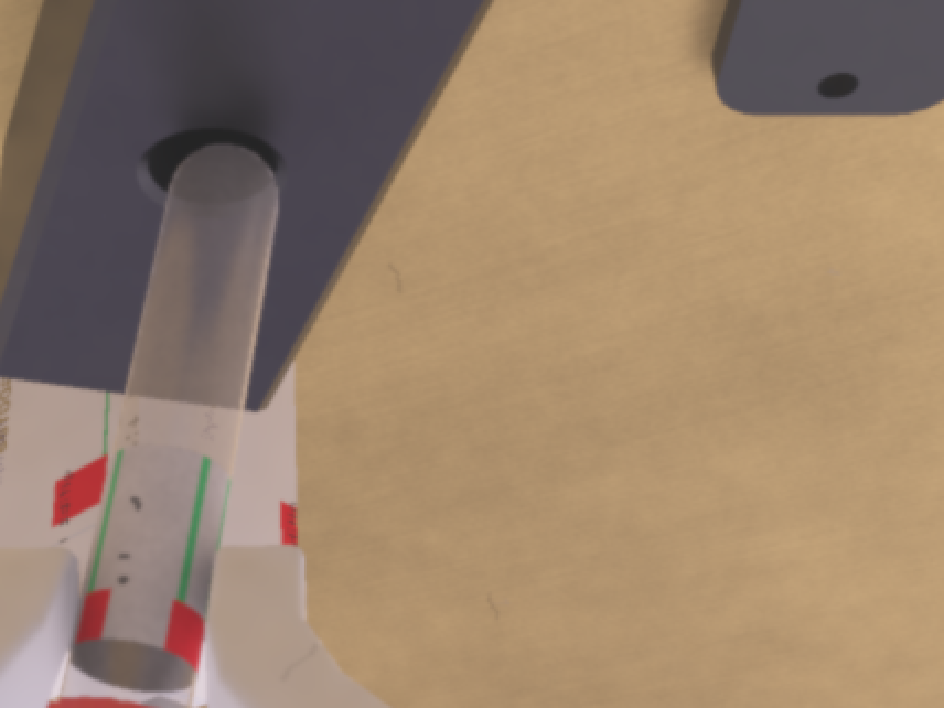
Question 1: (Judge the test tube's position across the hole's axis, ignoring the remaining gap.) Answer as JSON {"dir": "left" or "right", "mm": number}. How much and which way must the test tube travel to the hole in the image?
{"dir": "left", "mm": 1.6}
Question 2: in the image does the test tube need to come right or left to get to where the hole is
left
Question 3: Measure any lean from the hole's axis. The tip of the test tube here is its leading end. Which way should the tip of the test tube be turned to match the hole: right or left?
Left
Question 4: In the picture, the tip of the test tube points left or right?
right
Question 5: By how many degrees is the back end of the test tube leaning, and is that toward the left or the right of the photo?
8.6°, toward the left.
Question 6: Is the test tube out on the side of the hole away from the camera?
No
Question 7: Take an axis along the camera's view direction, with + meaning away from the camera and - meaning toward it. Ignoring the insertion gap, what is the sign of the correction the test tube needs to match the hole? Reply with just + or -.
+
